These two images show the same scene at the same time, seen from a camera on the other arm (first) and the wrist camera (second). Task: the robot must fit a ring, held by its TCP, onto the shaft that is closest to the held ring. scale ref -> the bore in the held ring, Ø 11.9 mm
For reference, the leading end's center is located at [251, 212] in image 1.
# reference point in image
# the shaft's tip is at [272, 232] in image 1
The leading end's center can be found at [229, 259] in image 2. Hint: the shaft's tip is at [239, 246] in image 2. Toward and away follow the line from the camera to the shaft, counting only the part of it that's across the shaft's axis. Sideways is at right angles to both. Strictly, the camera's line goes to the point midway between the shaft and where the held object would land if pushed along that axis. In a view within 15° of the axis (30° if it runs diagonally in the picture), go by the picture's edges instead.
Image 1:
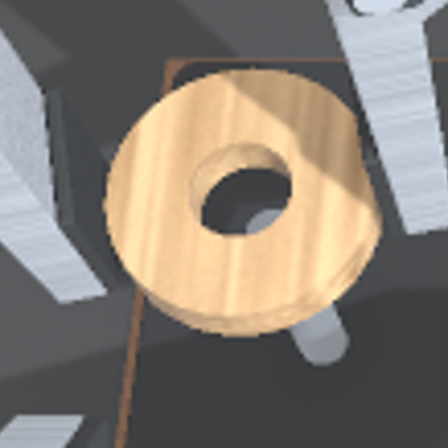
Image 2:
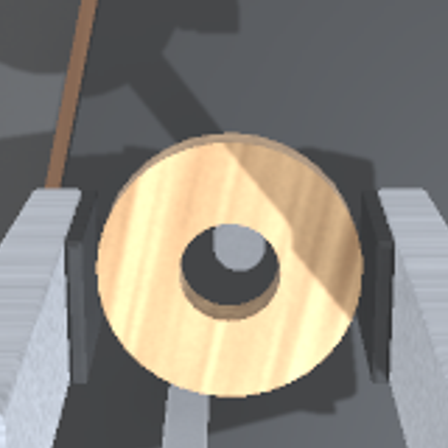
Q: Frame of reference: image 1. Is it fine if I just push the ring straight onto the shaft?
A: Yes. It's lined up and straight, so push it straight on.
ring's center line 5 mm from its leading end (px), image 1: [241, 192]
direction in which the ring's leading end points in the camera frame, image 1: [0.10, 0.32, 0.94]
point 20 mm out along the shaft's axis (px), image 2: [240, 297]
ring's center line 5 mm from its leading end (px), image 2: [229, 271]
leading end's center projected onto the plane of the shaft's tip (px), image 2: [229, 246]
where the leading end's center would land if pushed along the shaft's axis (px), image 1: [261, 234]
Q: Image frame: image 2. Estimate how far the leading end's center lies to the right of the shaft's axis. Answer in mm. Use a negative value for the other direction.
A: -1.2
